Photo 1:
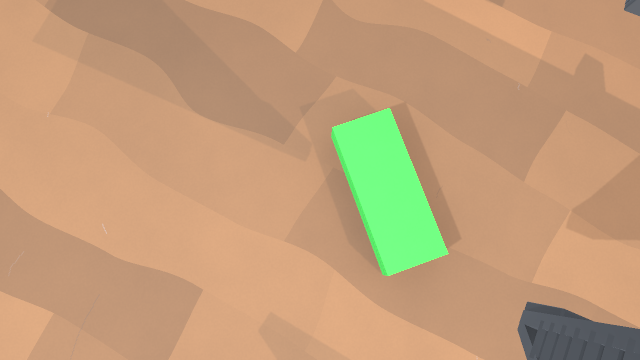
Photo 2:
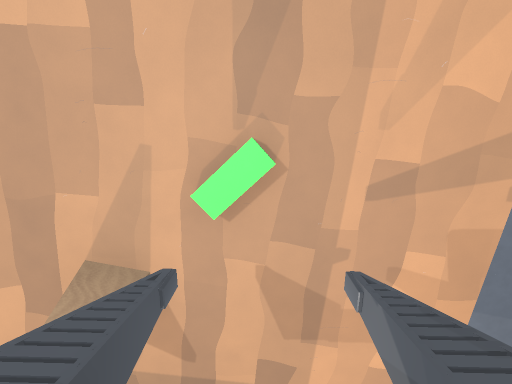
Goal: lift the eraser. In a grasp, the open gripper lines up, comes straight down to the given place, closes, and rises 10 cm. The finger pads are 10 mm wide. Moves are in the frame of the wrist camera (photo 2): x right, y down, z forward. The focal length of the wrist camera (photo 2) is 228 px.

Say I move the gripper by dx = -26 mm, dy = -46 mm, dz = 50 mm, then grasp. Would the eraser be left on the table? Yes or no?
No

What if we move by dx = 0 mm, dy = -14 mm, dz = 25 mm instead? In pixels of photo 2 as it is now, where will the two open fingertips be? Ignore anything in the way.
(191, 239) and (328, 241)

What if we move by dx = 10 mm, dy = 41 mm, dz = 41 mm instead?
(212, 313) and (336, 316)

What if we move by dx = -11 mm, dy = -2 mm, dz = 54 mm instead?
(187, 248) and (301, 250)
